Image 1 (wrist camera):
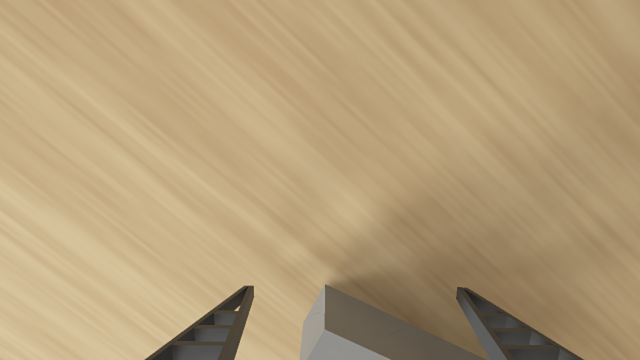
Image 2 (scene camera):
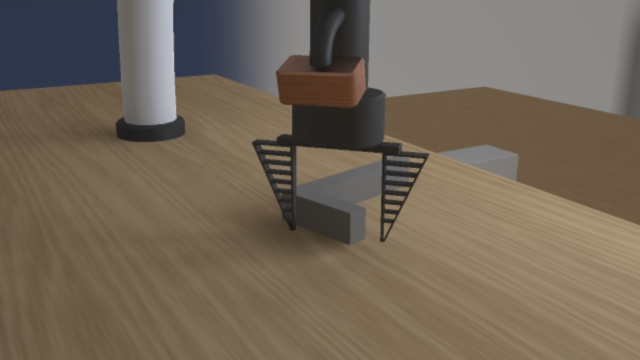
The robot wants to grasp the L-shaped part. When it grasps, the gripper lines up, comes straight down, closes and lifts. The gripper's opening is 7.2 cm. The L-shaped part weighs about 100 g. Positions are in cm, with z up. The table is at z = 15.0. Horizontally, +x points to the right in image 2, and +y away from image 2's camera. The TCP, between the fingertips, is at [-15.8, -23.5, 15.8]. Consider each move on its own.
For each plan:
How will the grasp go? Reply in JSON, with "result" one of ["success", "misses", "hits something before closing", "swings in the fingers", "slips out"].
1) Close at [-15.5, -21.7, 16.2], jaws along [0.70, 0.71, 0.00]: {"result": "success"}
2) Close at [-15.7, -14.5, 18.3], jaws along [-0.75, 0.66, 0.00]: {"result": "misses"}
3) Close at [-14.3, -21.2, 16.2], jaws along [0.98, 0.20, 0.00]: {"result": "swings in the fingers"}
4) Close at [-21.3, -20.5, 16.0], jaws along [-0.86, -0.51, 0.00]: {"result": "hits something before closing"}
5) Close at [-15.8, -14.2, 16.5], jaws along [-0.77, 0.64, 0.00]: {"result": "success"}
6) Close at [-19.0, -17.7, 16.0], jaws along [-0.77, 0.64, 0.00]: {"result": "hits something before closing"}
